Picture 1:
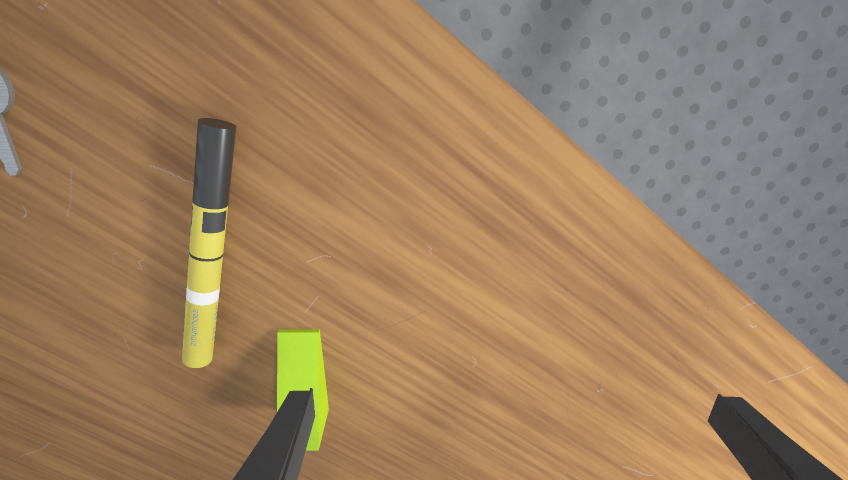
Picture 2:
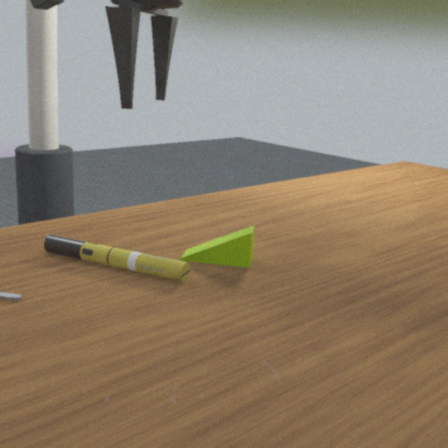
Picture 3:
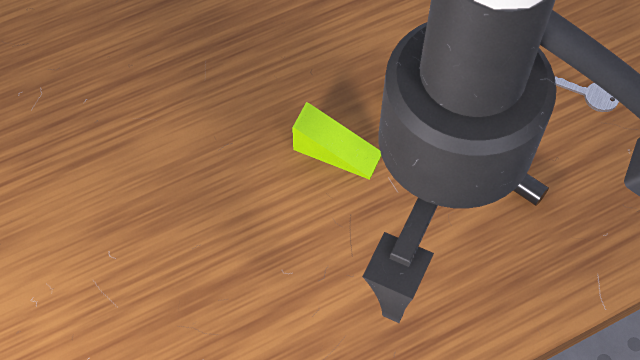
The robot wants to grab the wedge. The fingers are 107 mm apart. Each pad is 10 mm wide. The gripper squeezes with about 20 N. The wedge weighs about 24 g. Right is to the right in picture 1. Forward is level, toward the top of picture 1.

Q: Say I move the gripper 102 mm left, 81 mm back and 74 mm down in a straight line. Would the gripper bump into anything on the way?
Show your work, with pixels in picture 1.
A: Path of the gripper's tip: [515, 404] to [265, 418]
Height above the table: 127 mm to 53 mm
Nothing is in the way.
Answer: No.
